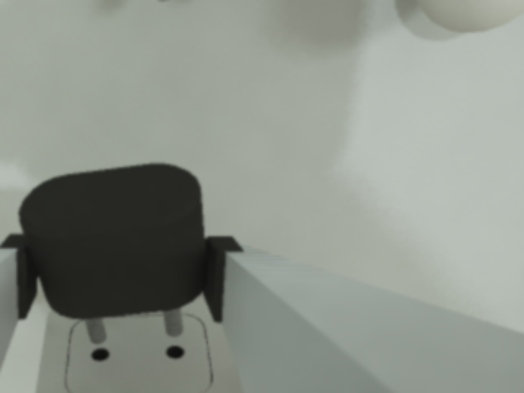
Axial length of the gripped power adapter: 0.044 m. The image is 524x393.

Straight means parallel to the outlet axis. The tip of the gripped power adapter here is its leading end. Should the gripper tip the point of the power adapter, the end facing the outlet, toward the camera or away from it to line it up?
Toward the camera
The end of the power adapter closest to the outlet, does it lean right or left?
It leans right.
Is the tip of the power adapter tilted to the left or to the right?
The tip is tilted to the right.
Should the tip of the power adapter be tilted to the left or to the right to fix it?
The tip should be tilted to the left.
